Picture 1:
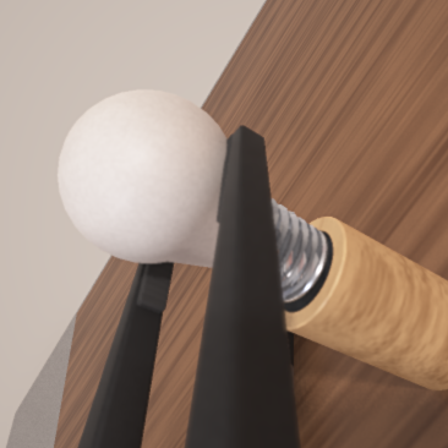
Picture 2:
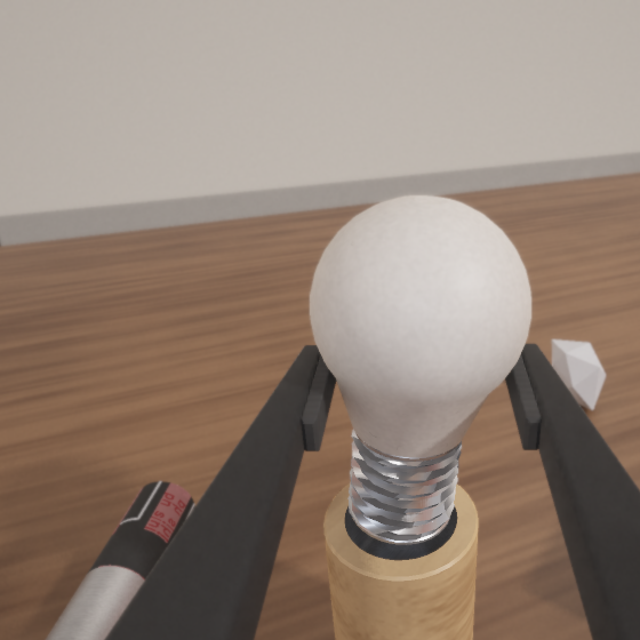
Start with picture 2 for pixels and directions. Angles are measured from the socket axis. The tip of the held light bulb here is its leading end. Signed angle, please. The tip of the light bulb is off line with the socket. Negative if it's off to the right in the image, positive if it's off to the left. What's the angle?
6°
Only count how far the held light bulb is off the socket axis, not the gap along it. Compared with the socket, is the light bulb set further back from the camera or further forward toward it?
Further back
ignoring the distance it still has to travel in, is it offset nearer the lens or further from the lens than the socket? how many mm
further from the lens, 1 mm
